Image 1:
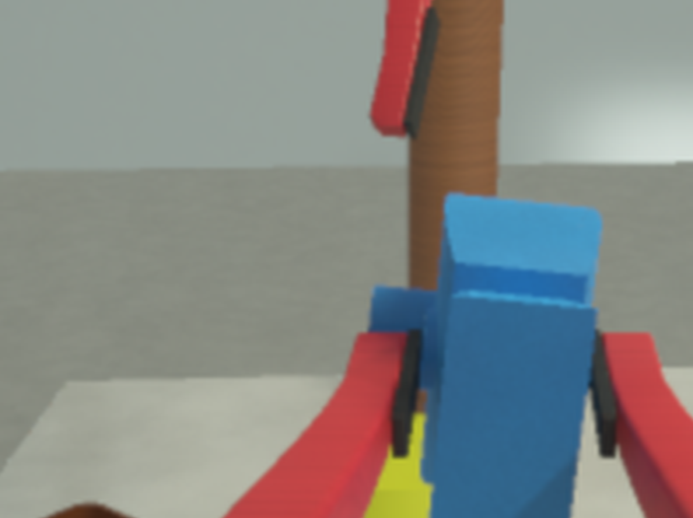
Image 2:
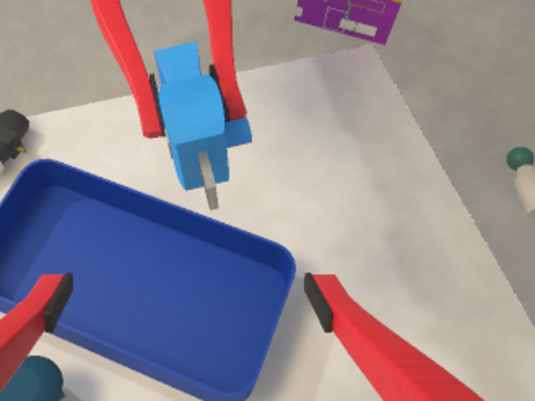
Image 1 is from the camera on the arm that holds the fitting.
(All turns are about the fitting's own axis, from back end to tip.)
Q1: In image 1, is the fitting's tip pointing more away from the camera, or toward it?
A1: Away
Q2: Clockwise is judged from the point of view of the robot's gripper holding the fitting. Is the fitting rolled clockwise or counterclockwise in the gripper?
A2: Clockwise
